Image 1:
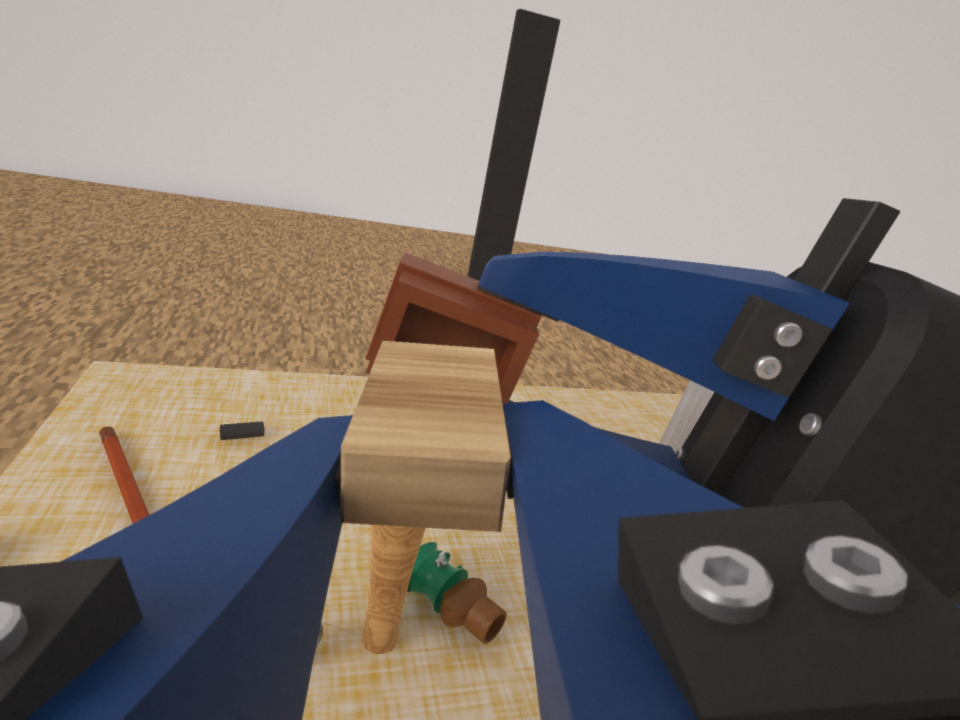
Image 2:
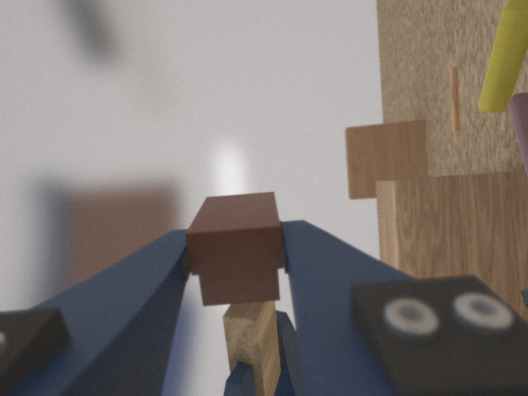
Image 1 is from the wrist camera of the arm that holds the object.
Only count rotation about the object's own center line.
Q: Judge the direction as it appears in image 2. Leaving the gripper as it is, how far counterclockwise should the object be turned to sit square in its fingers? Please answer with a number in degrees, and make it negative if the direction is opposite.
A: -9

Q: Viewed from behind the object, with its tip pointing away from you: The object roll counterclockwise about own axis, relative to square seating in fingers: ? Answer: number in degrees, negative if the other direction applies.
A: -9
